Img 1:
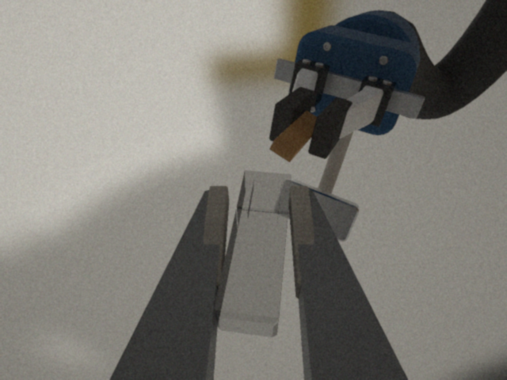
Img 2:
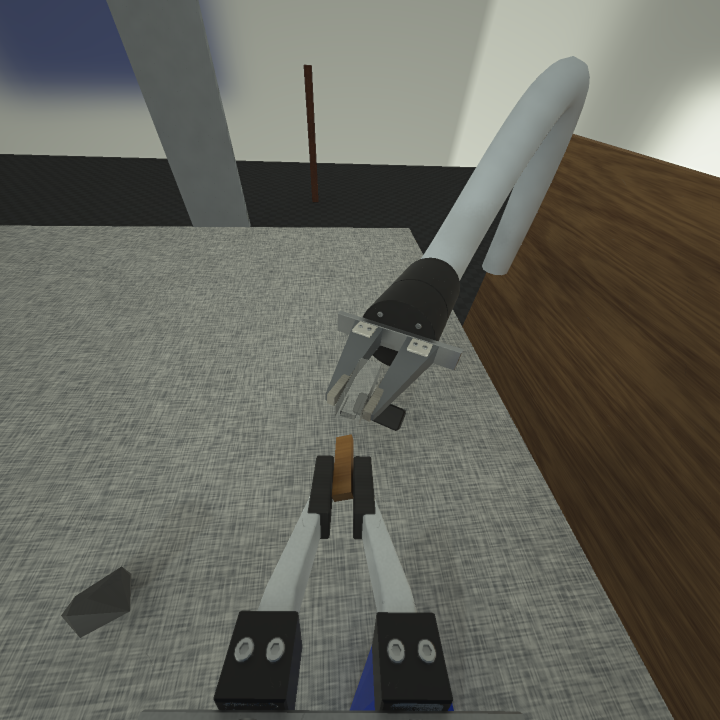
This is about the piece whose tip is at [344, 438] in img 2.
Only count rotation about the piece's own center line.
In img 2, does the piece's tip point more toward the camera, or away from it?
Away
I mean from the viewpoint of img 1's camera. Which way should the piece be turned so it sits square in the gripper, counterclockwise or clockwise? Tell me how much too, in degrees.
Counterclockwise, 15.9 deg
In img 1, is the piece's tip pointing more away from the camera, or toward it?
Toward
